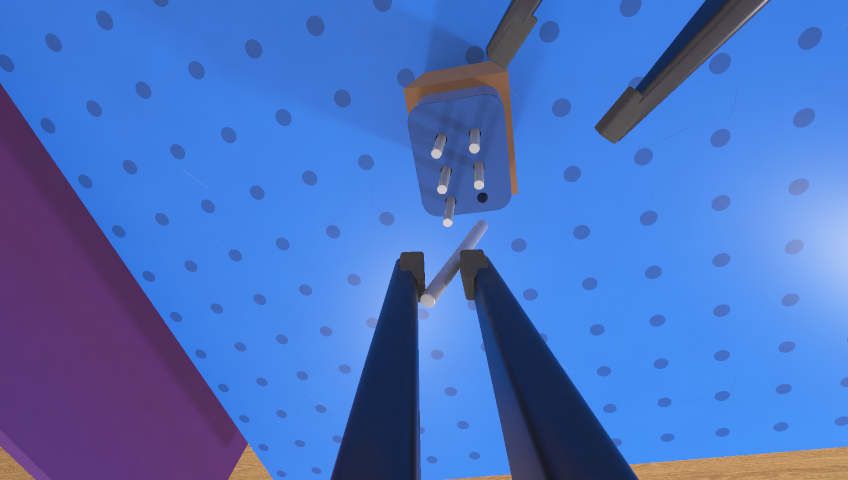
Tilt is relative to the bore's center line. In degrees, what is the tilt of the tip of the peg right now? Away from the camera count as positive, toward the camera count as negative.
+2°
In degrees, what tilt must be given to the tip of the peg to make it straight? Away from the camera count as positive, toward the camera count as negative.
-2°
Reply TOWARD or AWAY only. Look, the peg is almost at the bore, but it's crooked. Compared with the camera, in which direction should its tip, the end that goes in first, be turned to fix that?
TOWARD
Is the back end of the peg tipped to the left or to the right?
left
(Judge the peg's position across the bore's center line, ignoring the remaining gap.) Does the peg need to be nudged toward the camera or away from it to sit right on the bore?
Away from it
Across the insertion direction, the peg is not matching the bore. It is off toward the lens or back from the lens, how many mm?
Toward the lens, 13 mm.
